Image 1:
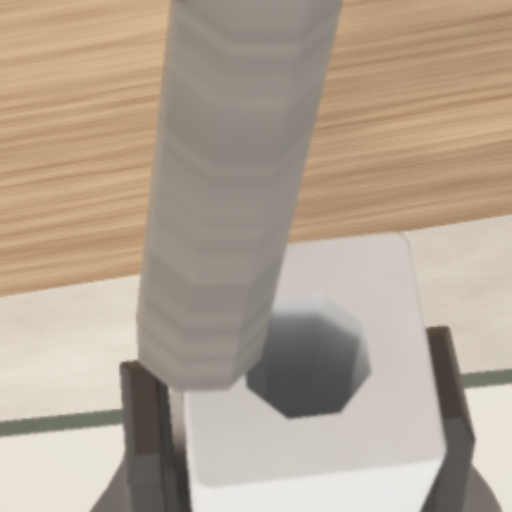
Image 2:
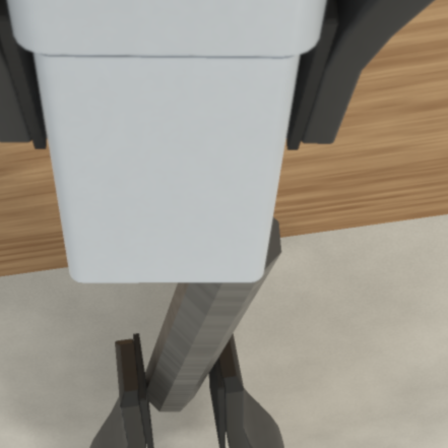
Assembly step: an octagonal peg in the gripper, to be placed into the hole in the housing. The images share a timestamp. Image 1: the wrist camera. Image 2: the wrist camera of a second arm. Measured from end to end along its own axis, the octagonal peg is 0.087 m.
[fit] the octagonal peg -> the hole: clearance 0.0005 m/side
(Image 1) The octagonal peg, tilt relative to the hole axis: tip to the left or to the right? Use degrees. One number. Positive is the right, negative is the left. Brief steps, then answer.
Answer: Tip at (198, 336)
30 mm back along its center line: (230, 148)
If it were straight, that would be at (193, 209)
The difference has a component of 32.3 px to the right
At about 12.44 px/mm, that's 32.3 / 12.44 = 2.6 mm
Its rear end leans asin(2.6 / 30) = 5° that way, so its tip points to the left
Final answer: -5

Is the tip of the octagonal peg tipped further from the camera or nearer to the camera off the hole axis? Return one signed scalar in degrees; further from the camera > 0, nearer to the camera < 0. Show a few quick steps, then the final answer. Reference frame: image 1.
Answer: If it were straight, the octagonal peg would be seen about 19° from end-on
It's seen about 31° from end-on
Its rear end leans 31 - 19 = 12° further from the camera, so its tip points nearer to the camera
Final answer: -12

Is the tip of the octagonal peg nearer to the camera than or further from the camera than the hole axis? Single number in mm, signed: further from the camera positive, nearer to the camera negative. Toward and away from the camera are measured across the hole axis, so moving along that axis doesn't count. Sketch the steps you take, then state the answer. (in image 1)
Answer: Image 1: tip at (198, 336), hole at (305, 355)
Image 2: tip at (241, 236), hole at (167, 205)
Let g be the gap along the axis, d the offset away from image 1's camera, and s the offset to the right in image 1
s ≈ -10.7 mm
In image 1 it looks 0.3 mm out along the axis: 0.32 g + 0.94 d + 0.1 s = 0.3
In image 2 it looks 4.5 mm out along the axis: 0.59 g - 0.8 d + 0.13 s = 4.5
Solving: g = 8.2 mm, d = -1.3 mm
Final answer: -1.3
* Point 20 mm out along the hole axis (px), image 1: (316, 282)
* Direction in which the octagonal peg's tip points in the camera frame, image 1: [-0.15, 0.65, 0.75]
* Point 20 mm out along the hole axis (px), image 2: (166, 281)
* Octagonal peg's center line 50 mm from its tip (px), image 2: (191, 338)
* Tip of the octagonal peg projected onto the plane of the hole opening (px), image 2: (245, 203)
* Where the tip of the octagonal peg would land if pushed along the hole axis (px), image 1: (199, 363)

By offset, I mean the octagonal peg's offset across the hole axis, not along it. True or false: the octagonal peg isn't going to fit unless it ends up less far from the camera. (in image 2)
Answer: True

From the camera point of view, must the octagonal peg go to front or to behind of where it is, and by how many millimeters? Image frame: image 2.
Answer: To front, 1.2 mm
